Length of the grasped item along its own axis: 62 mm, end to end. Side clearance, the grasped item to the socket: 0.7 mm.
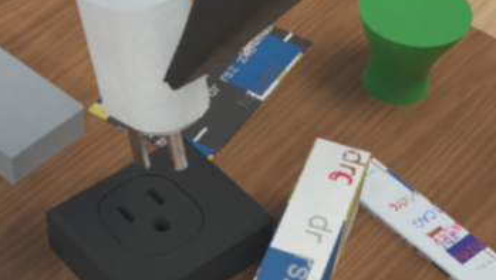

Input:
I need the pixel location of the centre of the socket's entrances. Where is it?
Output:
(150, 214)
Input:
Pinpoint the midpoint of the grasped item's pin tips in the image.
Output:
(168, 161)
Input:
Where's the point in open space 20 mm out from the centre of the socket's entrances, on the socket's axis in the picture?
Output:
(151, 173)
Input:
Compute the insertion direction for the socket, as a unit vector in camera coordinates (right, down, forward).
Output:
[0.01, 0.61, 0.79]
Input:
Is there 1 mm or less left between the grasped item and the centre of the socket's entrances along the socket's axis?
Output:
No
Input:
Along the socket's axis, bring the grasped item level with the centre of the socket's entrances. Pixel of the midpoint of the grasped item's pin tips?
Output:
(165, 221)
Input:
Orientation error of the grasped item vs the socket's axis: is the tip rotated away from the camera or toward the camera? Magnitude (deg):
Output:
14 degrees toward
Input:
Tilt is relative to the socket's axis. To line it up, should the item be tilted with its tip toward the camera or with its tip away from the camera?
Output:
Tilt it 14° with its tip away from the camera.
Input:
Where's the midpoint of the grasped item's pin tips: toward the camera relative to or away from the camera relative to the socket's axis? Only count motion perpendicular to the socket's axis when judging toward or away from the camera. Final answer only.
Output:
Toward
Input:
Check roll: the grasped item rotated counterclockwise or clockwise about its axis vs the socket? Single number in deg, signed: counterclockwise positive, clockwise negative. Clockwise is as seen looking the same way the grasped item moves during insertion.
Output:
0
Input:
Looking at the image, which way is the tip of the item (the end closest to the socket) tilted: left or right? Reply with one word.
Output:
right
